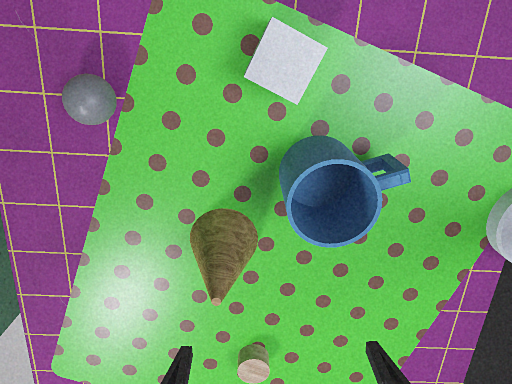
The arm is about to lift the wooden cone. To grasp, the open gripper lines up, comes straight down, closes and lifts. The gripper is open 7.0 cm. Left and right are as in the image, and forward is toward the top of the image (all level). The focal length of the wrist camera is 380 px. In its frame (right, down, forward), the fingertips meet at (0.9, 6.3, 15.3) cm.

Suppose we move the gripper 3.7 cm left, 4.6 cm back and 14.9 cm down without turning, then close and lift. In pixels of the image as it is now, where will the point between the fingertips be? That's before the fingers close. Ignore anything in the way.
(218, 256)

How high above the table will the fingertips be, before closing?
7.8 cm

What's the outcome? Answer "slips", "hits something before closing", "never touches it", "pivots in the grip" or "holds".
never touches it

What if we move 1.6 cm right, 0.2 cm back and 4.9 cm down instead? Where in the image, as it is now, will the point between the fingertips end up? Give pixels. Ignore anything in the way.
(301, 281)

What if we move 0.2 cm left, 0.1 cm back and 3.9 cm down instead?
(269, 291)

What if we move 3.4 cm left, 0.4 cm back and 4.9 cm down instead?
(208, 285)

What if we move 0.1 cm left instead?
(276, 348)

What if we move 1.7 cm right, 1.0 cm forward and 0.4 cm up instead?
(325, 334)

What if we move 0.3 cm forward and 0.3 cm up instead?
(280, 348)
